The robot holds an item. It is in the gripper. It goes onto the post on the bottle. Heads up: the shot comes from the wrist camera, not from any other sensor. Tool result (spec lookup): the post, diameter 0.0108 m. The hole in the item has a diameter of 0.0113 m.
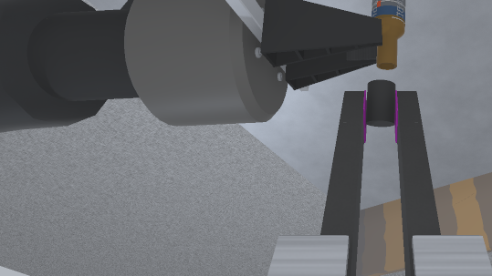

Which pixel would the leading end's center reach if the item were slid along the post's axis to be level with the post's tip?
(382, 66)
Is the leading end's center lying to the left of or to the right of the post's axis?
left
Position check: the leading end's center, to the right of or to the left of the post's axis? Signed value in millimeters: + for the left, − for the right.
2.2
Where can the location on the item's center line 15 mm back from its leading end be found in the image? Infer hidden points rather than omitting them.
(380, 112)
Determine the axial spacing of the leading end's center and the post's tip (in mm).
9.7
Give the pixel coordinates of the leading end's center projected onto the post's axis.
(386, 84)
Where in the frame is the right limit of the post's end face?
(397, 66)
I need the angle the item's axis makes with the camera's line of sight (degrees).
71
